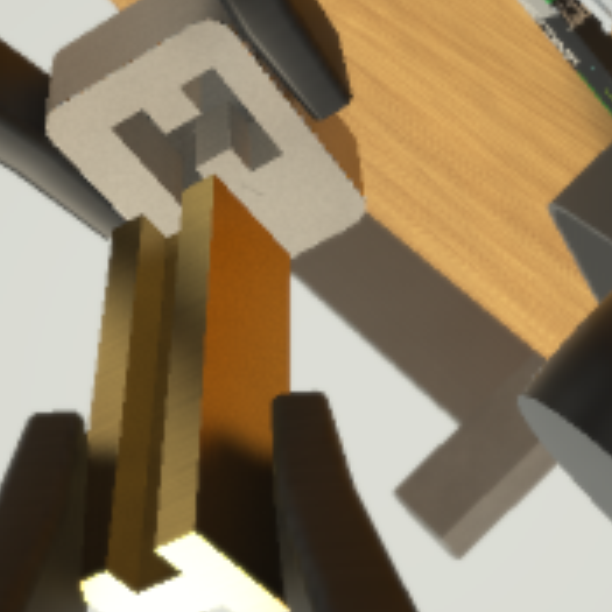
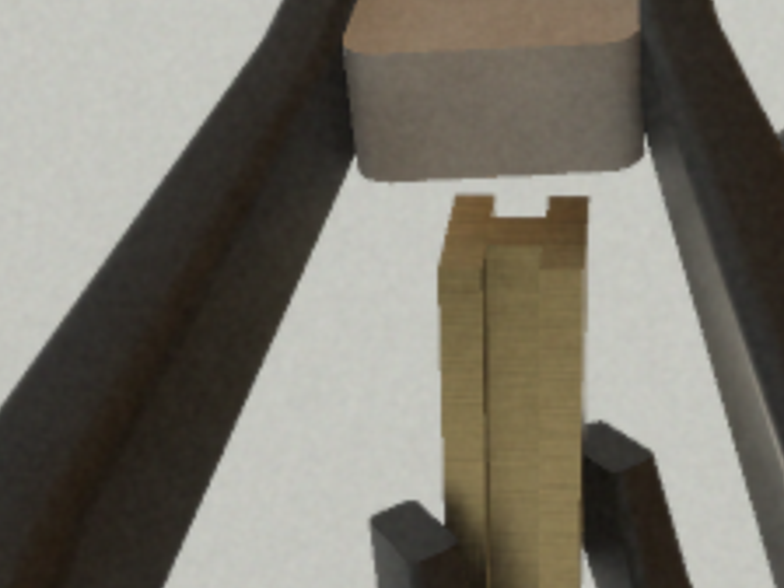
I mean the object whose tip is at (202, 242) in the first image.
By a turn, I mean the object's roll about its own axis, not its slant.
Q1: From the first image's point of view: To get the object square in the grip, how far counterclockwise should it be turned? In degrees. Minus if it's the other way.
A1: -31
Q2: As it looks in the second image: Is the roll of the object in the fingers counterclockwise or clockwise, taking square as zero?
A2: clockwise
